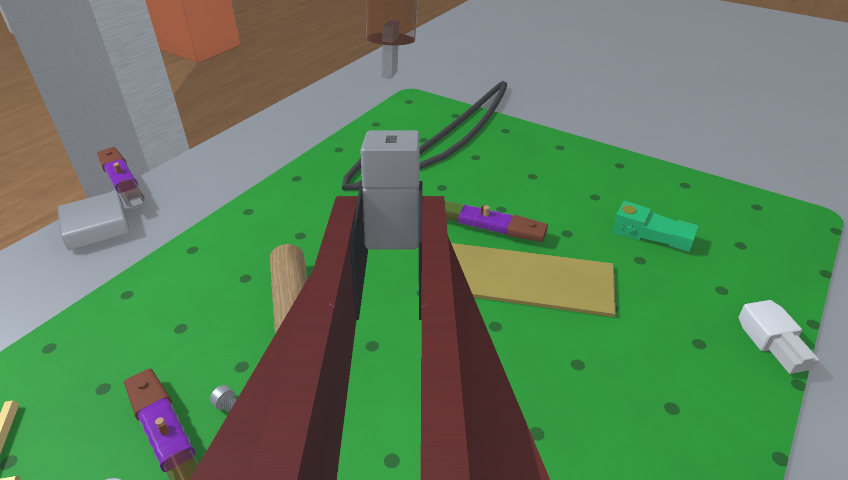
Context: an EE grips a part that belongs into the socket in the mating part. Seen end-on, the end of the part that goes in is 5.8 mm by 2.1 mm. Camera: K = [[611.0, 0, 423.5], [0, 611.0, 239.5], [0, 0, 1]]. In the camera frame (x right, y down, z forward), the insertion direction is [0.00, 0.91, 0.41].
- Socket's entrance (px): (391, 139)
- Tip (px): (389, 74)
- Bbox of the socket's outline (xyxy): [385, 135, 397, 142]
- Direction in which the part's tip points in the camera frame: [-0.06, 0.85, 0.52]
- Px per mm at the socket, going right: 4.5
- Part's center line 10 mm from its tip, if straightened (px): (388, 25)
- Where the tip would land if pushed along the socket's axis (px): (391, 141)

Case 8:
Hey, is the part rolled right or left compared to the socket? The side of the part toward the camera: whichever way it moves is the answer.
Left

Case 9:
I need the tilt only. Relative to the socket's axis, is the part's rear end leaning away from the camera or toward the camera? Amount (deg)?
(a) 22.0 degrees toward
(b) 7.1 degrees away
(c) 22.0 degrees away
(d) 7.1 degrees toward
d

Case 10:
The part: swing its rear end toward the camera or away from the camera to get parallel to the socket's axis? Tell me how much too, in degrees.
7.1 degrees away

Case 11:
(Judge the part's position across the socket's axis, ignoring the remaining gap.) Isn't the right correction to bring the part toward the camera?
No

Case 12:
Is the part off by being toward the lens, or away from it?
Toward the lens, 1.9 mm.

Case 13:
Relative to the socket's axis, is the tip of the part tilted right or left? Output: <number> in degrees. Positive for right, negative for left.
-3.0
